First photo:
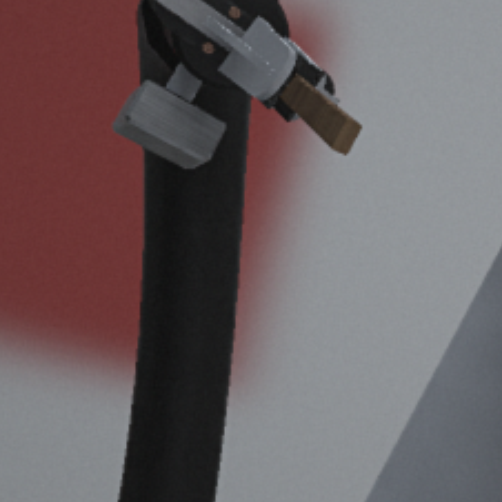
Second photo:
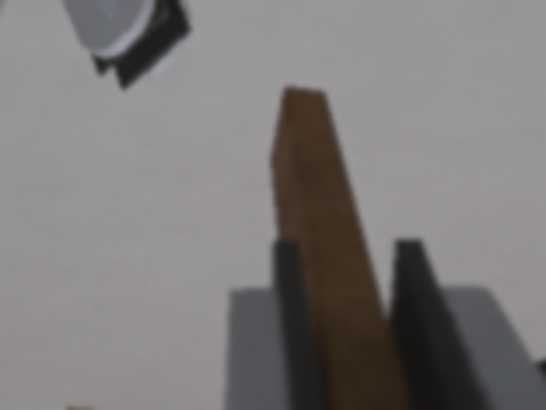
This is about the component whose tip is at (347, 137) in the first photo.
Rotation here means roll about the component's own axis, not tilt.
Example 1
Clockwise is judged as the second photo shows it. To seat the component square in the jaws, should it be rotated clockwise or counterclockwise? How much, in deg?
counterclockwise, 9 degrees
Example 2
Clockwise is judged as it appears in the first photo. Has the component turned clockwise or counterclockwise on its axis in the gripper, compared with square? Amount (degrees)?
counterclockwise, 9 degrees
